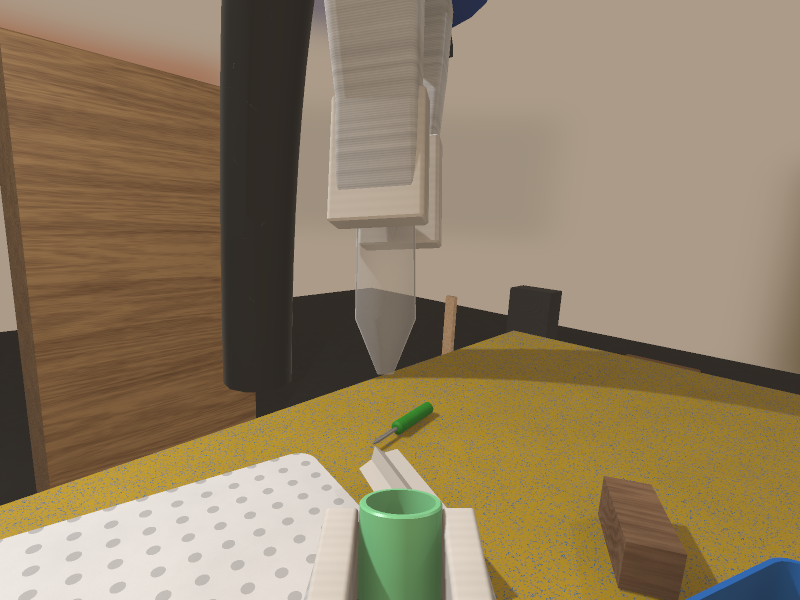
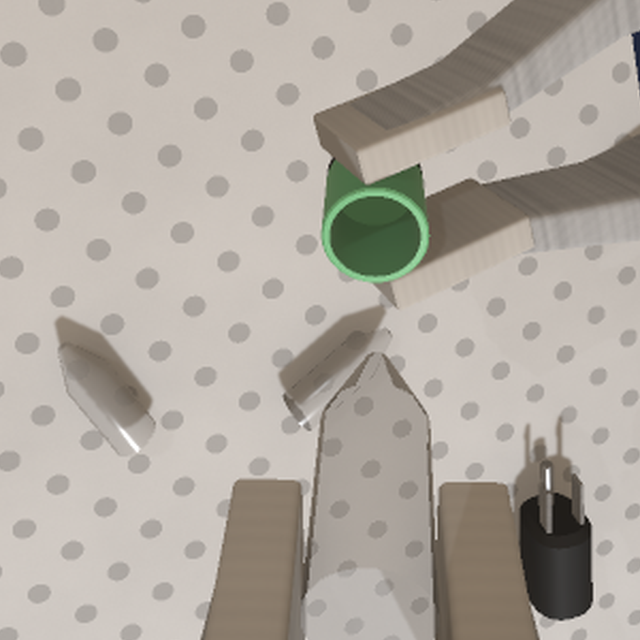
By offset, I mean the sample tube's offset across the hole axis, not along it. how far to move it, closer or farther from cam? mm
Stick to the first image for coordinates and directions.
closer, 1 mm
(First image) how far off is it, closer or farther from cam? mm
farther, 1 mm
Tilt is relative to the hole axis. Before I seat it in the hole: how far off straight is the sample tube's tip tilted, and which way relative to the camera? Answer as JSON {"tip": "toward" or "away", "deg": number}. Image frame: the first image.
{"tip": "toward", "deg": 1.8}
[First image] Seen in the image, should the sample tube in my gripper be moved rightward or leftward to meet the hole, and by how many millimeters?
Rightward, 4 mm
